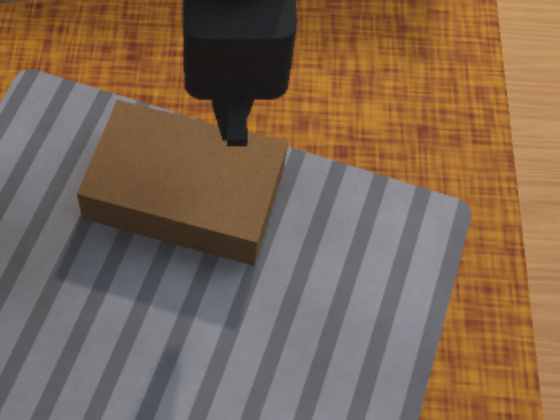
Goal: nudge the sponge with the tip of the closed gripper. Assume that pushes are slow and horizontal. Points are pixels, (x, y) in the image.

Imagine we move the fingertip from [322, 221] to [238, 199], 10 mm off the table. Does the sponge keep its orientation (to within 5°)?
Yes.
